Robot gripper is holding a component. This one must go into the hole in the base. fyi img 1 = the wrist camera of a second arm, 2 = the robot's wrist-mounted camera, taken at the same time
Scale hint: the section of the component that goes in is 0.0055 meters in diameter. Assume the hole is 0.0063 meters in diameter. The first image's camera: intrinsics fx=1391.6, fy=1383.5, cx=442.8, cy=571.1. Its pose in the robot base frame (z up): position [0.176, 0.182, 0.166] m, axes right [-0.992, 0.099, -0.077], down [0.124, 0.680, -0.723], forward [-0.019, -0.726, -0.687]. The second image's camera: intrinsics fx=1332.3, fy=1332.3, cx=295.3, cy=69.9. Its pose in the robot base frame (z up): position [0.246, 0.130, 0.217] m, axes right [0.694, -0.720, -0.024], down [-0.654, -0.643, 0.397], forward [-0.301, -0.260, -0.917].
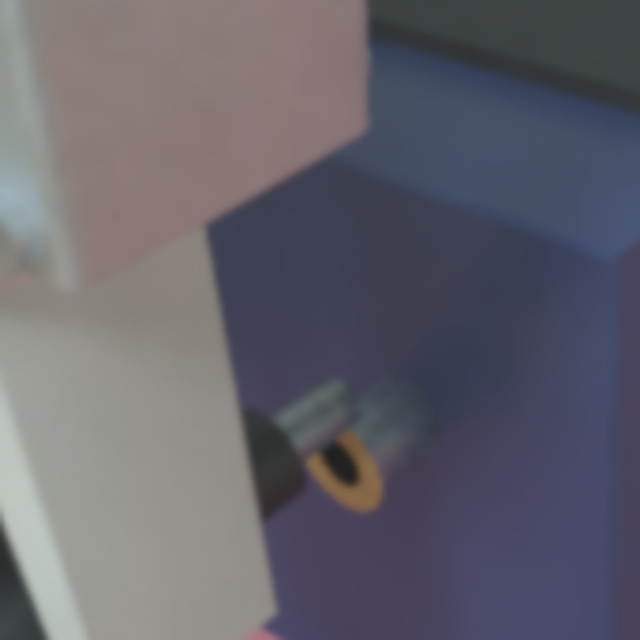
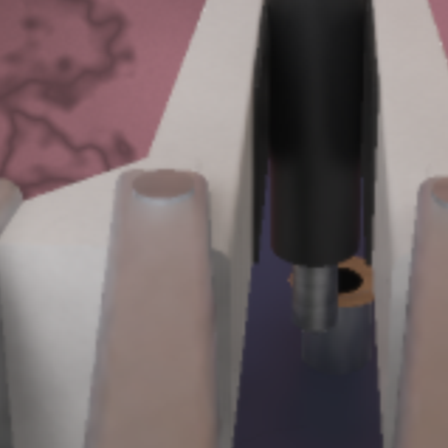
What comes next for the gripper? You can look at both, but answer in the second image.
Move the component 2.7 mm right and 10.0 mm away from the camera. Then push it straight in.
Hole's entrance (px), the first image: (339, 462)
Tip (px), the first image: (346, 397)
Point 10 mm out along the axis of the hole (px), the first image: (272, 512)
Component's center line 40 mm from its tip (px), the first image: (25, 627)
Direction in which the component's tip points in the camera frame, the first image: [0.65, -0.56, 0.52]
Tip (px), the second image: (314, 324)
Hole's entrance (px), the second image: (338, 280)
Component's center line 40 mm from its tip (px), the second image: (316, 7)
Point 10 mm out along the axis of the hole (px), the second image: (340, 210)
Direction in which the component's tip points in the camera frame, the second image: [0.00, 0.92, 0.40]
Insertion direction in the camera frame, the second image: [-0.01, 0.92, 0.40]
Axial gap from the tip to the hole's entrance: 0.2 mm
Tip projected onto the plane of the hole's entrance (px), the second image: (314, 325)
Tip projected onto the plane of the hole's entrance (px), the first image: (347, 396)
